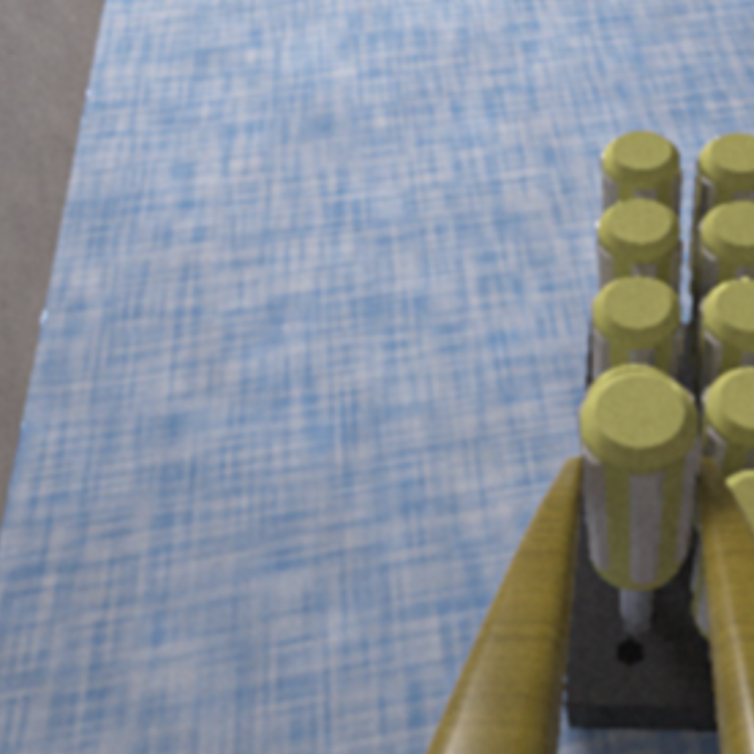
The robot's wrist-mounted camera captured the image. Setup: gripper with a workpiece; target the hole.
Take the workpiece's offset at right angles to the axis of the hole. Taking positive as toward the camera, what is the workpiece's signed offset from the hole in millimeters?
-2.5 mm
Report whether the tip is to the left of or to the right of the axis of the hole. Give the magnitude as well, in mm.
1.7 mm right
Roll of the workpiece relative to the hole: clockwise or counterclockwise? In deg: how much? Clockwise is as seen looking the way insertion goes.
1.1° counterclockwise
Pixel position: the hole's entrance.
(630, 652)
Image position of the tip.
(636, 622)
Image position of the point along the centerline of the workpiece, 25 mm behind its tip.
(636, 587)
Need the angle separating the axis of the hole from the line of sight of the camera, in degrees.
19.3
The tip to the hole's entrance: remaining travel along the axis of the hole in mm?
Can't tell exactly at this size: probably 1 to 30 mm. A closer look would help.
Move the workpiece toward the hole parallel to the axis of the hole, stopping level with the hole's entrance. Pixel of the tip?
(635, 644)
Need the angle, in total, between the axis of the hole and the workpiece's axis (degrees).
1.1
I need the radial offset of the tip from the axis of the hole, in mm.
3.0
